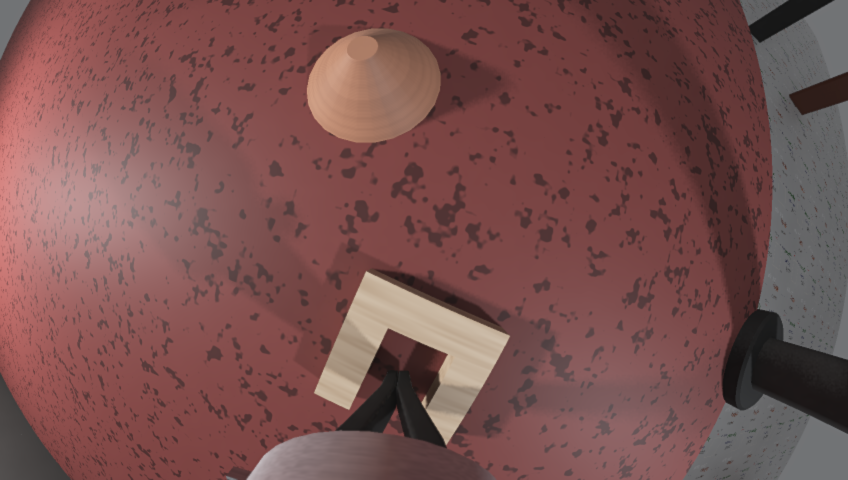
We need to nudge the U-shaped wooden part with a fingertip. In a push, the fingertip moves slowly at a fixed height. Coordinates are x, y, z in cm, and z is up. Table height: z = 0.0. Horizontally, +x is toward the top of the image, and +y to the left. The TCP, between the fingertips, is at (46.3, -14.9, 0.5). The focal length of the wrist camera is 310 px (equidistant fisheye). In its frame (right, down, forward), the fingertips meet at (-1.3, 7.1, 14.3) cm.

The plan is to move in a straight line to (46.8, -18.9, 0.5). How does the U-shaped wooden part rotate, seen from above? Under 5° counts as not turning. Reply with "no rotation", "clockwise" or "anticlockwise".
anticlockwise
